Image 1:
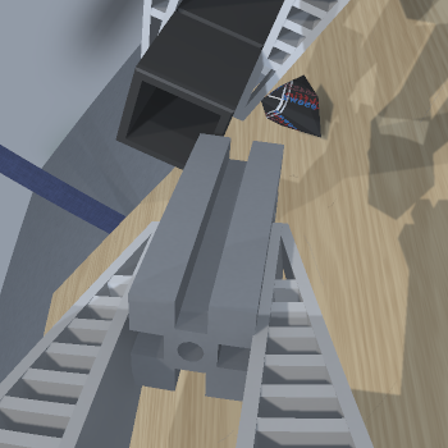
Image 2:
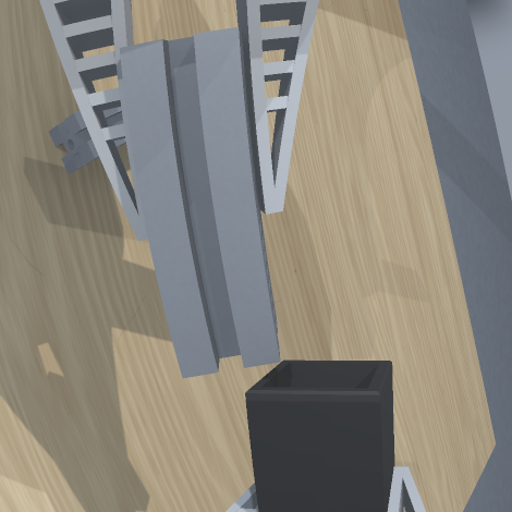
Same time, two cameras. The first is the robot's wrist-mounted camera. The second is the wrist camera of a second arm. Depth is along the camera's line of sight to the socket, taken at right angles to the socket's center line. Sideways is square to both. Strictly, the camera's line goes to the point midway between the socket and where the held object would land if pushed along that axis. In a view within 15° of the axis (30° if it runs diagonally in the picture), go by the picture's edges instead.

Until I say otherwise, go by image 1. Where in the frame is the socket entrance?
[171, 127]
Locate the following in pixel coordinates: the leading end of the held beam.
[238, 176]
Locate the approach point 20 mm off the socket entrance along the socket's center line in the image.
[131, 203]
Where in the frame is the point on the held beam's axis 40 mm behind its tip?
[199, 317]
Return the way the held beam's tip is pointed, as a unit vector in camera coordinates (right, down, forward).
[-0.01, -0.37, 0.93]
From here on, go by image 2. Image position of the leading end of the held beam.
[232, 346]
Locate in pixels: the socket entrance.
[324, 374]
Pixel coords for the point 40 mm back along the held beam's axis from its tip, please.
[190, 86]
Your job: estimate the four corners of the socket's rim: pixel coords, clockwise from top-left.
[261, 387], [289, 362], [379, 362], [367, 388]
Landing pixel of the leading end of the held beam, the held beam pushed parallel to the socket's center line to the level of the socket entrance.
[234, 372]
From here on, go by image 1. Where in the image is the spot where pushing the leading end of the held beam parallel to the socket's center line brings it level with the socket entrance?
[244, 161]
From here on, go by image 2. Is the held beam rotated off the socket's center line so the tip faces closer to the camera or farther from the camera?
farther
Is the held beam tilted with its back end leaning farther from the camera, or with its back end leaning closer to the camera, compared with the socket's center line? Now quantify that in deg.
closer, 17°
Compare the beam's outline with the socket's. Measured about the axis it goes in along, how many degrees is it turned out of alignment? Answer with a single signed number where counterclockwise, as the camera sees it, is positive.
+17 degrees
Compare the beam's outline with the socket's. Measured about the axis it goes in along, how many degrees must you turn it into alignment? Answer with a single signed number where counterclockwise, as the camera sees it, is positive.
-17 degrees
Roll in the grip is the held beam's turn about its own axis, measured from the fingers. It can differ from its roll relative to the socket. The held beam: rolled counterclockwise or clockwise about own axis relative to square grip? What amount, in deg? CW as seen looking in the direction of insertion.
clockwise, 9°
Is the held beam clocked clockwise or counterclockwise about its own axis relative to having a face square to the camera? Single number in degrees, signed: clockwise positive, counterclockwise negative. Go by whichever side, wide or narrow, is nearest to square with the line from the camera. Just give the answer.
8
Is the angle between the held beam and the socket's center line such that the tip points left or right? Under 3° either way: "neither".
right
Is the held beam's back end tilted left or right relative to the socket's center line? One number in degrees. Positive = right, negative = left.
-6
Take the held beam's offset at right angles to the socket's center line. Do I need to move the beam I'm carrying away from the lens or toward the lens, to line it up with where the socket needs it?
I need to move it toward the lens.
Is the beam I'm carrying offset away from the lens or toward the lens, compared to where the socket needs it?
It's offset away from the lens.
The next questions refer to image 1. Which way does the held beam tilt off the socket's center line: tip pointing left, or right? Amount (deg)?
left, 1°
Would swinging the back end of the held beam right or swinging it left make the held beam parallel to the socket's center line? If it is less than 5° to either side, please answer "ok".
ok
